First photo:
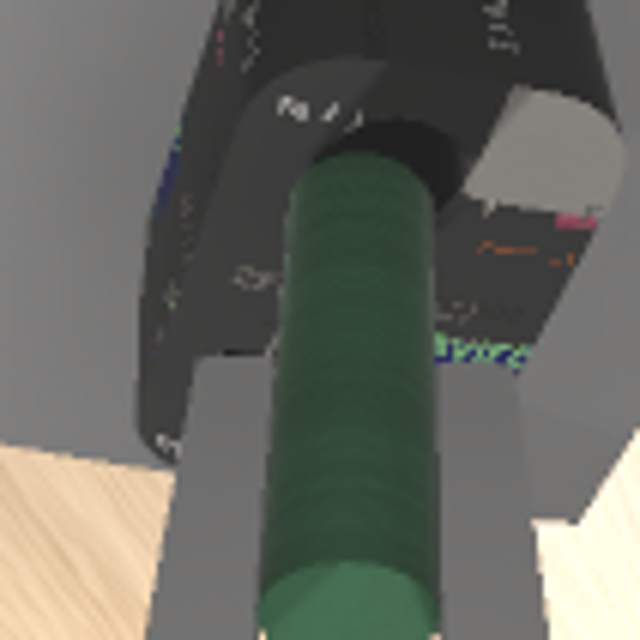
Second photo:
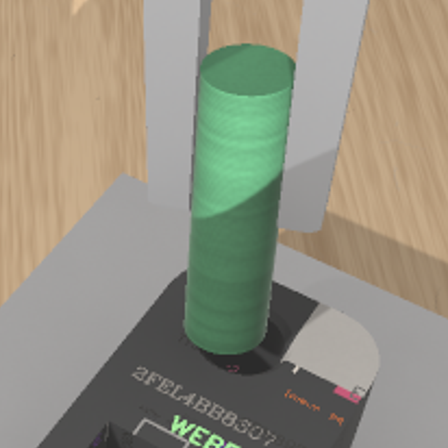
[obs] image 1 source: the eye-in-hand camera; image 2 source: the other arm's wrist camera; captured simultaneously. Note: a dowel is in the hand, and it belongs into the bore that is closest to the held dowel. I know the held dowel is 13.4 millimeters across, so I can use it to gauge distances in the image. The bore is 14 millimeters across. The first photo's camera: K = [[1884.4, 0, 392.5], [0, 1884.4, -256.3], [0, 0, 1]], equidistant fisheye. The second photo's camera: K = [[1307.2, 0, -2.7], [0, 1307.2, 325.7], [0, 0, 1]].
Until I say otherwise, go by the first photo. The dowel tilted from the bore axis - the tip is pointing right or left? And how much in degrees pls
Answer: right, 4 degrees
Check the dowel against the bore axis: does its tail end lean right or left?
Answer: left
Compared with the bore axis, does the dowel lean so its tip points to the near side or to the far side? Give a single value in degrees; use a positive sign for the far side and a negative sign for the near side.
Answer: 6
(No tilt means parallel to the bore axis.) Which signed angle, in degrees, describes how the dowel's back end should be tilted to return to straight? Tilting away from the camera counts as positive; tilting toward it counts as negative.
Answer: +6°
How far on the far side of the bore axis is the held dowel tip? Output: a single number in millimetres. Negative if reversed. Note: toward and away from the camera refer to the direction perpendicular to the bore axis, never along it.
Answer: 1
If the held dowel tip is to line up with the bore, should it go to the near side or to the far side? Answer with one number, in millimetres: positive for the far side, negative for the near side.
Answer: -1
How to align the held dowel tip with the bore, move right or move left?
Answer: right
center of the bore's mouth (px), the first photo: (393, 181)
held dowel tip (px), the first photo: (360, 209)
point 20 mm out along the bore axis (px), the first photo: (410, 338)
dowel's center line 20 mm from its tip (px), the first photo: (356, 355)
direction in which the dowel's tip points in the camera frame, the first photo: [0.00, -0.42, 0.91]
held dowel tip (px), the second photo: (225, 326)
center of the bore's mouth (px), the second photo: (243, 337)
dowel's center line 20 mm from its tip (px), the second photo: (233, 231)
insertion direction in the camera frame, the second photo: [0.00, 0.64, 0.76]
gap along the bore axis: 3 mm
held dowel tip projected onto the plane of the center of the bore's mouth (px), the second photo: (222, 336)
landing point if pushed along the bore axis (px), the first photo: (358, 189)
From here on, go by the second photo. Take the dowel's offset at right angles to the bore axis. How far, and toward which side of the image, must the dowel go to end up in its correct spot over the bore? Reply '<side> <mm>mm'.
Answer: right 3mm
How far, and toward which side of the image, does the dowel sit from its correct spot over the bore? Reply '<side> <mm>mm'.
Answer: left 3mm
